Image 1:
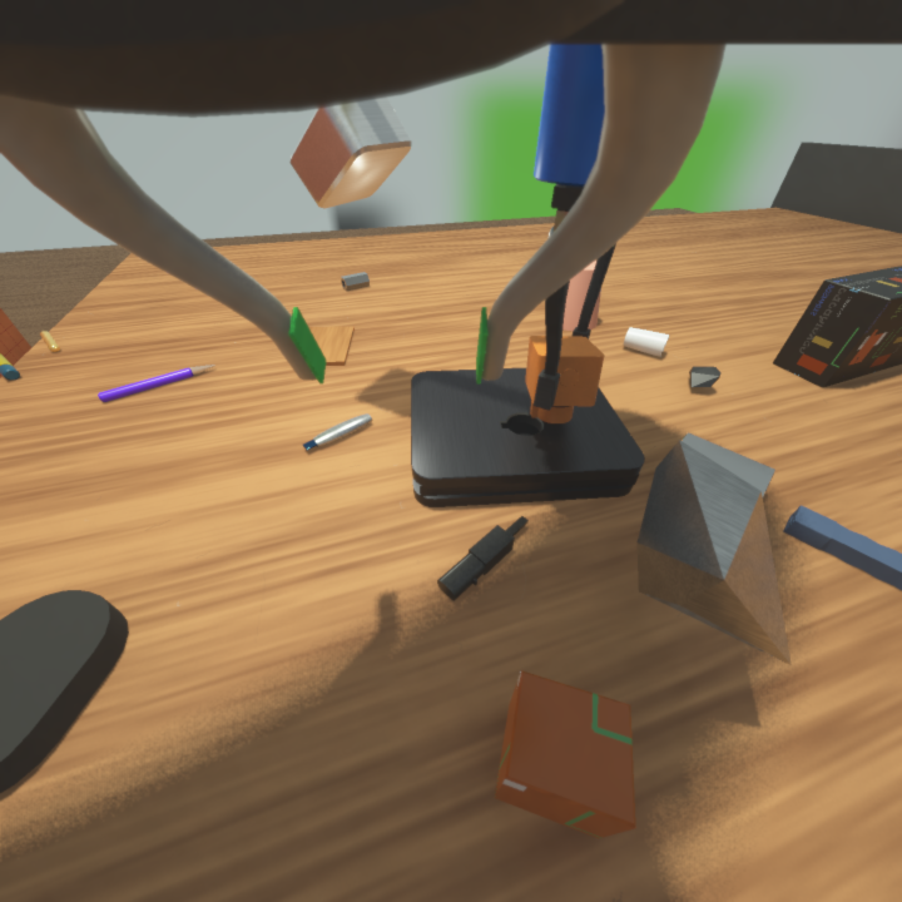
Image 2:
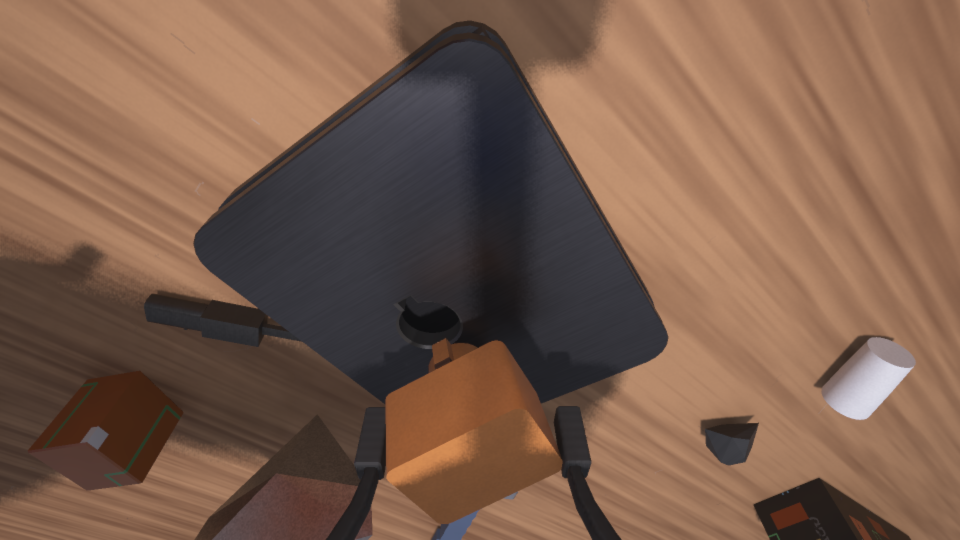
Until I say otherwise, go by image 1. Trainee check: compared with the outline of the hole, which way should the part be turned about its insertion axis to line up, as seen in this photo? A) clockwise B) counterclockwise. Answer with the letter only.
B
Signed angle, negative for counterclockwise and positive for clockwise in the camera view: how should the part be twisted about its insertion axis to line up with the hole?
-8°
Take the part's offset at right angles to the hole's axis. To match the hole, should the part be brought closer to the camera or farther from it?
Closer
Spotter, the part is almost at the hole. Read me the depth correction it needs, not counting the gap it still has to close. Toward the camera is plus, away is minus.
+5.2 mm
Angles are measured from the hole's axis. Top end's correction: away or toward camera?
toward
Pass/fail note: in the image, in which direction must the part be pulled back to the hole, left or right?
Left
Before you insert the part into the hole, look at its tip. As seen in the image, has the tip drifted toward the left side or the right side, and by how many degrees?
The right side, 4 degrees
